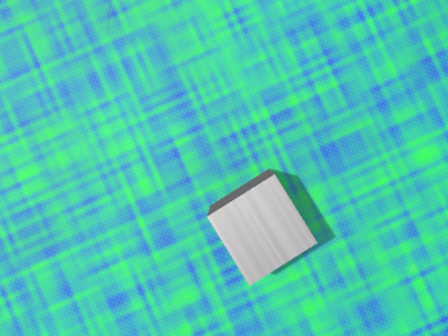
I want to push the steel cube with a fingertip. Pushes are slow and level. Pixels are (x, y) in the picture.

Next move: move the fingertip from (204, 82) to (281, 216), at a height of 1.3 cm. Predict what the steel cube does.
It slides, and turns clockwise by about 55° (seen from above).
